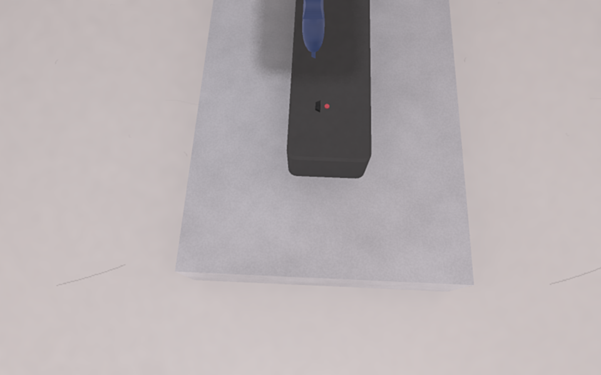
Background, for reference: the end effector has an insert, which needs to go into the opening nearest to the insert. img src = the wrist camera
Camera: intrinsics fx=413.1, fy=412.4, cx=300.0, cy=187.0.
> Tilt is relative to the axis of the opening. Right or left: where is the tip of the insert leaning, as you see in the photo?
right
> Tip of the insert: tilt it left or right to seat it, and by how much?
Left by 1.6°
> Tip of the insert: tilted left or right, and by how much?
Right by 1.6°
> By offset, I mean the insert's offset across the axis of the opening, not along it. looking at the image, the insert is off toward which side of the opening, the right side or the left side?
the left side
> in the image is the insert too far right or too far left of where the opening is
too far left
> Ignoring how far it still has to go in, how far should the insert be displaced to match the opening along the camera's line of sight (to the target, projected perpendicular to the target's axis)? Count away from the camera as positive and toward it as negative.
-9.6 mm
